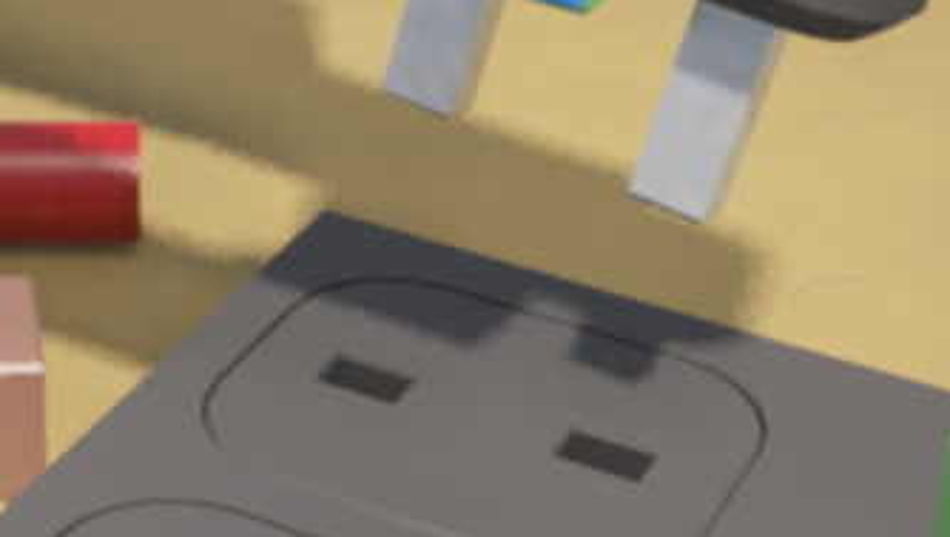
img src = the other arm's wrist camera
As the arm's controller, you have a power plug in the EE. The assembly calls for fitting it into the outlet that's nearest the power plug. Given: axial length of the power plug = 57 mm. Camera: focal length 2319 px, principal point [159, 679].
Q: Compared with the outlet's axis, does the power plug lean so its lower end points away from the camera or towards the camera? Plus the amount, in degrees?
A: towards, 12 degrees
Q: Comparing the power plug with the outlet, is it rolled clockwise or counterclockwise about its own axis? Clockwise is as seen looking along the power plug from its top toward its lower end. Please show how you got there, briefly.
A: Across its lower end, its midline runs from [390, 91] to [710, 223]
Matched to the outlet, that would run from [384, 93] to [714, 220]
So it's rolled about 5° clockwise
=> clockwise
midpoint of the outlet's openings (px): [484, 414]
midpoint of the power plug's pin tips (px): [545, 155]
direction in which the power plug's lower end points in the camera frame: [-0.24, 0.84, 0.49]
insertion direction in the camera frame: [-0.02, 0.76, 0.64]
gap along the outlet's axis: 24.5 mm
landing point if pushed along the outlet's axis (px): [507, 419]
